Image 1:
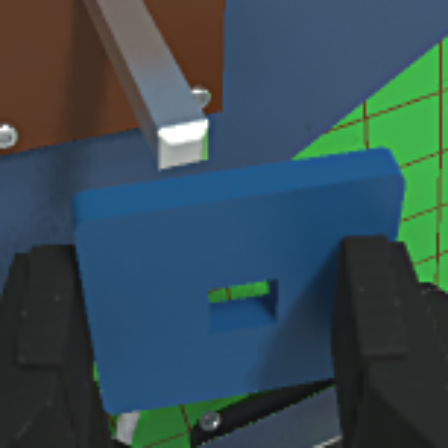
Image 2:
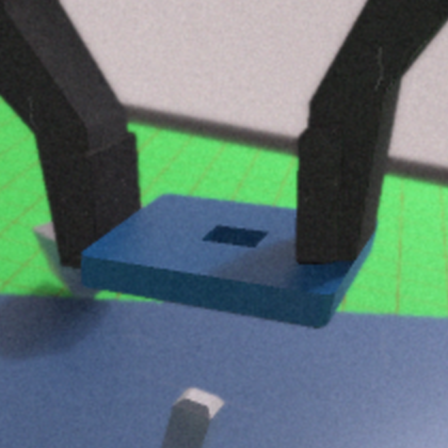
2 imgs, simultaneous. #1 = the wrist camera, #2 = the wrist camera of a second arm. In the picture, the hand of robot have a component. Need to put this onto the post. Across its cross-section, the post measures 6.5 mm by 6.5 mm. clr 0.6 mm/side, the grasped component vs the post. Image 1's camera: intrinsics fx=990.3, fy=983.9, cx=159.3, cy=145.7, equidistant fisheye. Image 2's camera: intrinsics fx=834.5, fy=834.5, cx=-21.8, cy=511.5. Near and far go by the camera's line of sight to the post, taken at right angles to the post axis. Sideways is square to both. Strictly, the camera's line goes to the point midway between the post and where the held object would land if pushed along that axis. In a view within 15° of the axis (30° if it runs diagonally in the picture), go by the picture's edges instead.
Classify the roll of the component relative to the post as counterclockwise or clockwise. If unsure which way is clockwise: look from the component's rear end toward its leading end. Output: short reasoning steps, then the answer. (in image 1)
Across its leading end, its midline runs from (85, 300) to (377, 253)
Matched to the post, that would run from (85, 296) to (377, 257)
So it's rolled about 2° counterclockwise
Answer: counterclockwise

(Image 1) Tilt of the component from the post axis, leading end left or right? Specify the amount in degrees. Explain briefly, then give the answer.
Leading end at (234, 277)
10 mm back along its center line: (254, 346)
If it were straight, that would be at (266, 343)
The difference has a component of 12.2 px left
At about 9.51 px/mm, that's 12.2 / 9.51 = 1.3 mm
Its rear end leans asin(1.3 / 10) = 7° that way, so its leading end points right
Answer: 7 degrees right

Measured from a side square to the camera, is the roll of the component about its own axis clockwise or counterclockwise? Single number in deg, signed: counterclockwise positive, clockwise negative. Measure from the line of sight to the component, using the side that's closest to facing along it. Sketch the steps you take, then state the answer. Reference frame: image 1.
Across its leading end, its midline runs from (85, 300) to (377, 253)
Square to the camera, that would run from (91, 316) to (378, 235)
So it's rolled about 10° clockwise
Answer: -10
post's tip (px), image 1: (186, 151)
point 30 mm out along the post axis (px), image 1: (271, 324)
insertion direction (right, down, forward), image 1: [-0.28, -0.61, 0.74]
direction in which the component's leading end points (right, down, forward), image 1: [-0.15, -0.64, 0.75]
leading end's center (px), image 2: (230, 267)
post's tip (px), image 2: (200, 397)
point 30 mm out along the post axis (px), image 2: (256, 213)
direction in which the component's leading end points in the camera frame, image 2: [0.03, 0.81, 0.59]
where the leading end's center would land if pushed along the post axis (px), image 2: (192, 395)
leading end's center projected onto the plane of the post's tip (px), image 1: (177, 156)

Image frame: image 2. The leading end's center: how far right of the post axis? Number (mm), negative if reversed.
-1.3

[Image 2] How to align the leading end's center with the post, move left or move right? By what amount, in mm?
1.3 mm right
